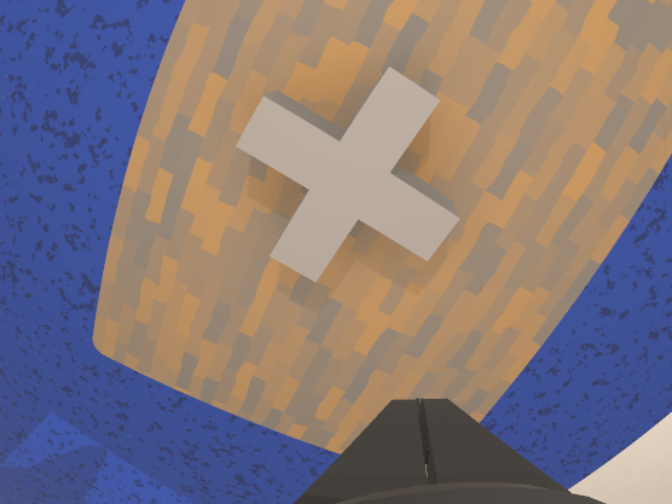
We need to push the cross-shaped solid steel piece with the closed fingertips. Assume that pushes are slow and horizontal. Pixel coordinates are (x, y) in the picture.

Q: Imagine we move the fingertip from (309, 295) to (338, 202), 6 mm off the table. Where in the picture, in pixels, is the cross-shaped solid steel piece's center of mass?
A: (351, 172)

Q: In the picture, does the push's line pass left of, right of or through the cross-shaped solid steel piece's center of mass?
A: Through it

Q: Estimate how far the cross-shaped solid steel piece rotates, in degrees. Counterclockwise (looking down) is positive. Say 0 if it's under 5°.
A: 0
